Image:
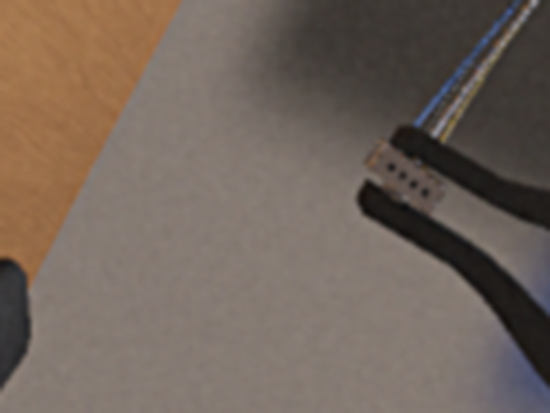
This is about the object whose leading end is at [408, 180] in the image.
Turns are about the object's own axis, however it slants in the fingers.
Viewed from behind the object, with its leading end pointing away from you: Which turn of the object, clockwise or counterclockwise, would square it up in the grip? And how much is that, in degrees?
Clockwise, 6 degrees

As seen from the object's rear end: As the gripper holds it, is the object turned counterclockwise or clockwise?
Counterclockwise
